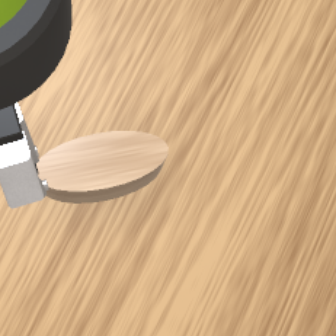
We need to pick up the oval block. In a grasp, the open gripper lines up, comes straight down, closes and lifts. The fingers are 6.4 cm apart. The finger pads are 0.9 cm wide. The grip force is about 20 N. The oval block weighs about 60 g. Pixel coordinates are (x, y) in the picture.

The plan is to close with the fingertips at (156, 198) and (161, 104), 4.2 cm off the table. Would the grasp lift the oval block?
No.
